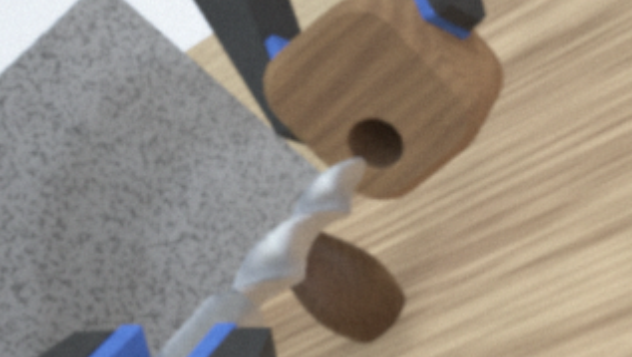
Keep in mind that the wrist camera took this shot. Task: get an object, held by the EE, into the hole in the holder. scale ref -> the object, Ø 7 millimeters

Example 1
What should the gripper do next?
It's lined up and straight, so guide it straight in.
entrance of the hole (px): (375, 144)
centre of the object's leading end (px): (350, 175)
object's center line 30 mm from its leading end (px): (265, 279)
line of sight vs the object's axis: 31 degrees
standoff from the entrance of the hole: 12.1 mm
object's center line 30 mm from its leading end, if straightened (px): (265, 278)
